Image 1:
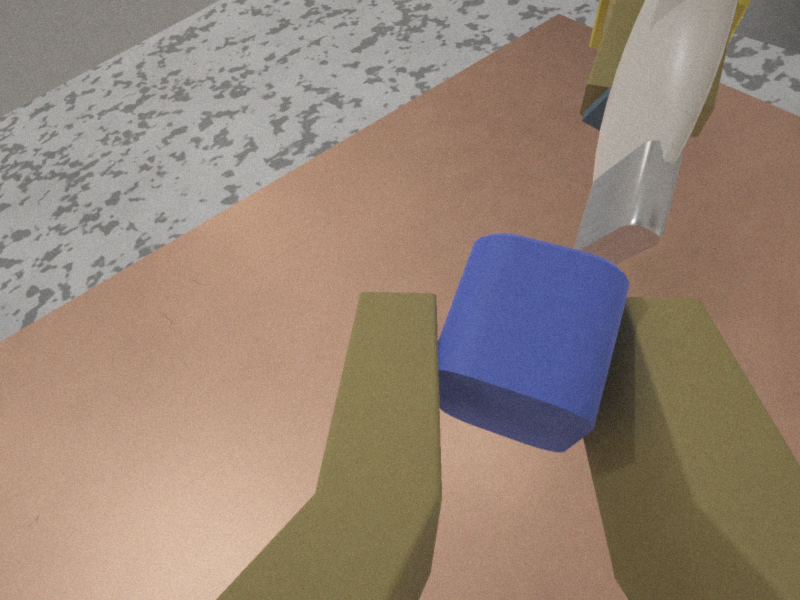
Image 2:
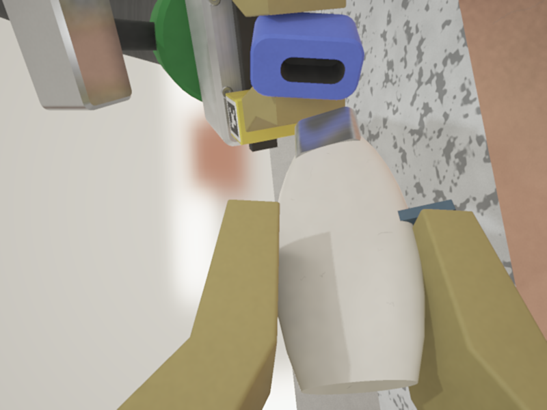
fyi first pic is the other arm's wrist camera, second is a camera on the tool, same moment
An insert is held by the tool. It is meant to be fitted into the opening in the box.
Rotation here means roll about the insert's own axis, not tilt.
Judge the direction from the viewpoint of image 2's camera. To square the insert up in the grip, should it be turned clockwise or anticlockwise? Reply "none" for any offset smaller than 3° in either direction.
Clockwise

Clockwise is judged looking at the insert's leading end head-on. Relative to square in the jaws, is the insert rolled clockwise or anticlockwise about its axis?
Clockwise

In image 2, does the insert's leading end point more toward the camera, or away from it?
Away
